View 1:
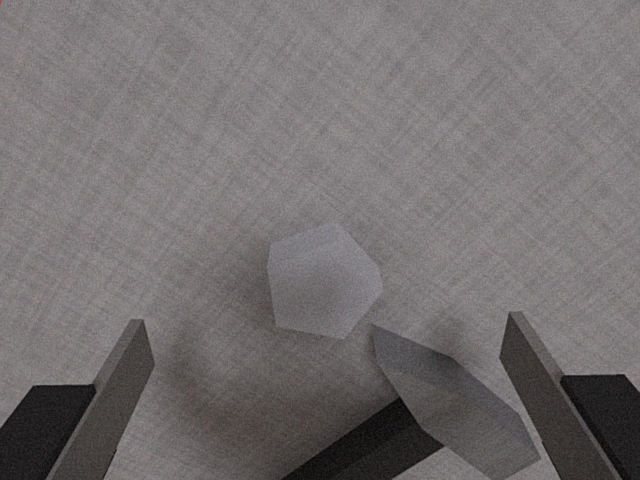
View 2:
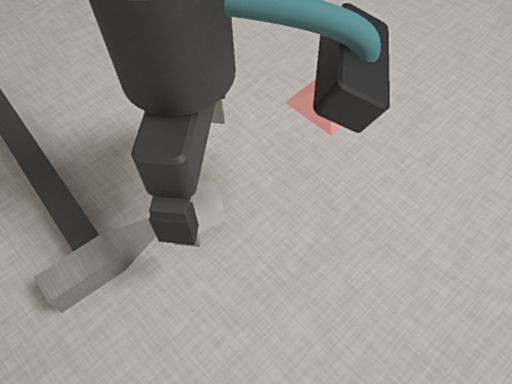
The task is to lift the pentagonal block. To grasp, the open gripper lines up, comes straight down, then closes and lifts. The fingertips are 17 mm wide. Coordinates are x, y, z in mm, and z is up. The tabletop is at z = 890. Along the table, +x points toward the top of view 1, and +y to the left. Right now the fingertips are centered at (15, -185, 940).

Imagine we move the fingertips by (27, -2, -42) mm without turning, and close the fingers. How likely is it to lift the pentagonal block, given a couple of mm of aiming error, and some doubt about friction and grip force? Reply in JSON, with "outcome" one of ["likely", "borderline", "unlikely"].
{"outcome": "unlikely"}
